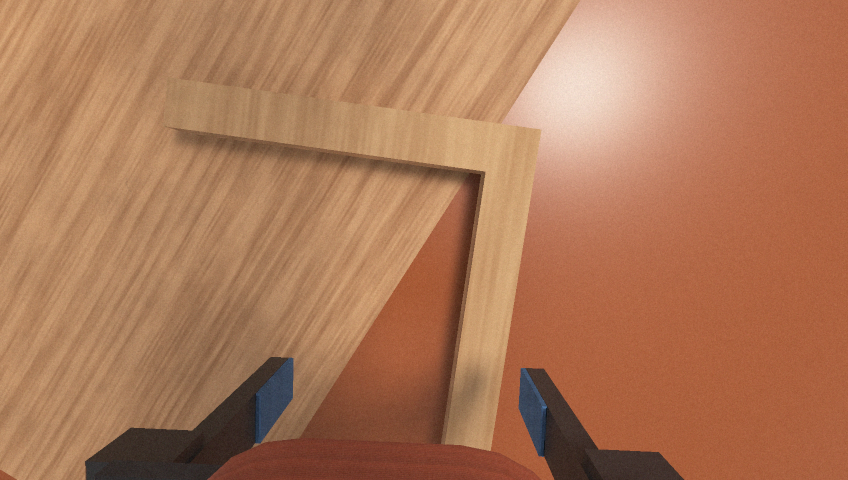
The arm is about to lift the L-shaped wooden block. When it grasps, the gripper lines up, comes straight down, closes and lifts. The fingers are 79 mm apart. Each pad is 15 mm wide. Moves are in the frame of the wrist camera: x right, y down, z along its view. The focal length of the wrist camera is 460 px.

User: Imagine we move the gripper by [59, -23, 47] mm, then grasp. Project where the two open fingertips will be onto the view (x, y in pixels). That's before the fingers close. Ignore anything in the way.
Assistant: [452, 295] and [627, 302]

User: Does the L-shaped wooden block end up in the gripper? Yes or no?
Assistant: Yes
